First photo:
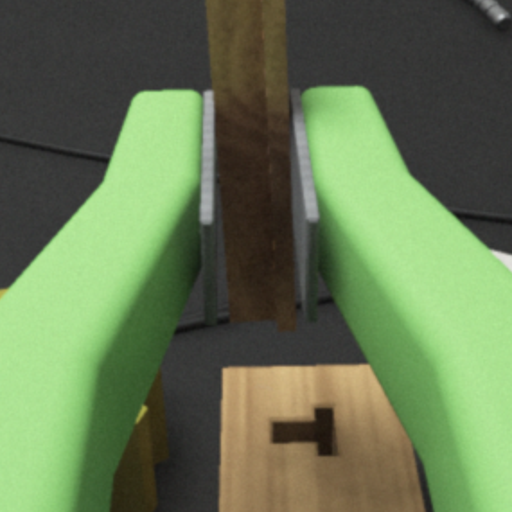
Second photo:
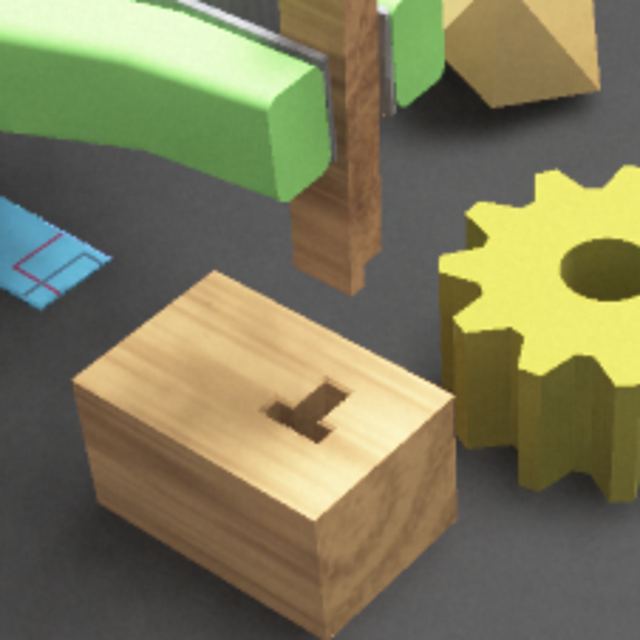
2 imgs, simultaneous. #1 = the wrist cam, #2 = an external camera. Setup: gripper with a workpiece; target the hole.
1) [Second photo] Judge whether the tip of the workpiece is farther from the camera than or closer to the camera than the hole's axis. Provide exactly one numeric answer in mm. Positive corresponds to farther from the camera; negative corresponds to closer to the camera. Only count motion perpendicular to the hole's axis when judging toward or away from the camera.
3

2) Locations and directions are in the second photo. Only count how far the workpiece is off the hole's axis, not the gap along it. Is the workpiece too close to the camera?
No.

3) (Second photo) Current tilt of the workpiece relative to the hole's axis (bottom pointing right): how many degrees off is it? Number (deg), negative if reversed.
-2

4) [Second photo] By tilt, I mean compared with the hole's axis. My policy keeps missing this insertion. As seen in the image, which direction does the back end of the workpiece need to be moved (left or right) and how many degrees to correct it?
Left, 2 degrees

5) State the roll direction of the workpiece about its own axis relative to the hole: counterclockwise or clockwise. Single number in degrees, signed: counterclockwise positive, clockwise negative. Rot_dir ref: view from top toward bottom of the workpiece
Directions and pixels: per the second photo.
1
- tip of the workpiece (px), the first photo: [262, 312]
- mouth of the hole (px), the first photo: [304, 429]
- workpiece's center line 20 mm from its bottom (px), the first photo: [255, 197]
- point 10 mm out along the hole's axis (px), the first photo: [304, 382]
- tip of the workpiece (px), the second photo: [345, 262]
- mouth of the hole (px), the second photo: [313, 405]
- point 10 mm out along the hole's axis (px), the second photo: [308, 350]
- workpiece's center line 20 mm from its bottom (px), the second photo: [341, 133]
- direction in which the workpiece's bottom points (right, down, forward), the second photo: [-0.02, 0.66, 0.75]
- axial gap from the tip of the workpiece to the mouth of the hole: 22 mm
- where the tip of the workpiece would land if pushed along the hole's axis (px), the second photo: [355, 387]
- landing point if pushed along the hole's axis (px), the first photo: [264, 419]
